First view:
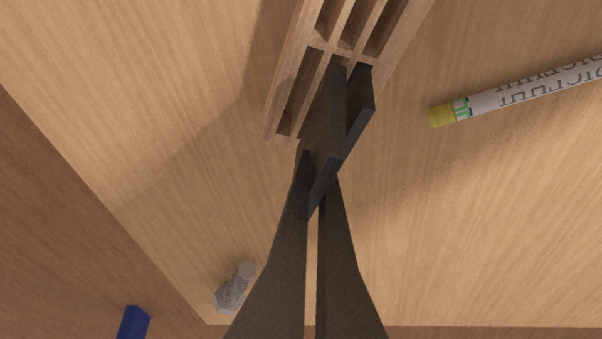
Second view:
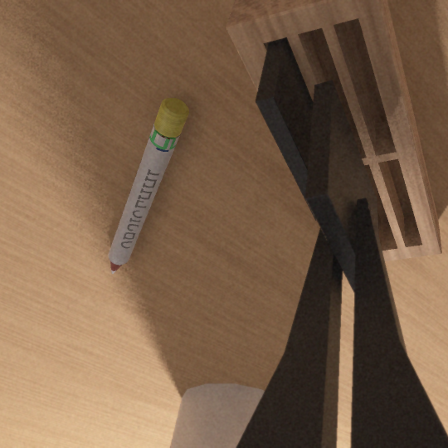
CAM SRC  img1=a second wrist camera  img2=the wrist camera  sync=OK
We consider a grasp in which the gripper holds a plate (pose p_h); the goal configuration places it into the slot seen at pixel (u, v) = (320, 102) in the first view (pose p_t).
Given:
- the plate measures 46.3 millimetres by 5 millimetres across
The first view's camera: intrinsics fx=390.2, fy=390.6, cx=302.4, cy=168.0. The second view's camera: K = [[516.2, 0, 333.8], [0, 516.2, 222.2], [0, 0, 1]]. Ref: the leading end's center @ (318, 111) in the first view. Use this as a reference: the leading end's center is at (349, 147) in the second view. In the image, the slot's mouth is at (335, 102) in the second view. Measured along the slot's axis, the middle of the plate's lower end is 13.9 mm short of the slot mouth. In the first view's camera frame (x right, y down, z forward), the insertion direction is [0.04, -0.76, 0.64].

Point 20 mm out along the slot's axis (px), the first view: (319, 136)
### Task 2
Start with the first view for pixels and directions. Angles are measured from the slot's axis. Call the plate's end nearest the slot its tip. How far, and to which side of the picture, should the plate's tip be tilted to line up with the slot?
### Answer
2° to the left
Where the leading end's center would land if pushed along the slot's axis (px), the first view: (319, 89)
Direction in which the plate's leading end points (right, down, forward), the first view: [0.08, -0.77, 0.63]
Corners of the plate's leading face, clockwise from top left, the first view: (333, 62), (346, 66), (307, 151), (296, 148)
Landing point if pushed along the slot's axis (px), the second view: (350, 117)
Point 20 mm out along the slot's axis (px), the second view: (332, 147)
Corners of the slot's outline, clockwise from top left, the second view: (297, 34), (322, 27), (366, 157), (346, 161)
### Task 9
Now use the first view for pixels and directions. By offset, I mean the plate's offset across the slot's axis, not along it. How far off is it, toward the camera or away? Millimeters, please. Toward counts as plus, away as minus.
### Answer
+7 mm
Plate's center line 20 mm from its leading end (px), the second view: (348, 196)
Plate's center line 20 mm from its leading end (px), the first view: (315, 150)
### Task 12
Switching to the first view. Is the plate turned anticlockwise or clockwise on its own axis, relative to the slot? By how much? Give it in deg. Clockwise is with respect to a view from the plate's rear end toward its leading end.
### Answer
1 deg anticlockwise
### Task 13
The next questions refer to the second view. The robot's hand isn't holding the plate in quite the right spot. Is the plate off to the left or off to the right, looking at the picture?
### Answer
It's off to the right.
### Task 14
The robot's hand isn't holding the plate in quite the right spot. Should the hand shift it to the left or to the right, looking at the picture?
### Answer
It should shift it to the left.
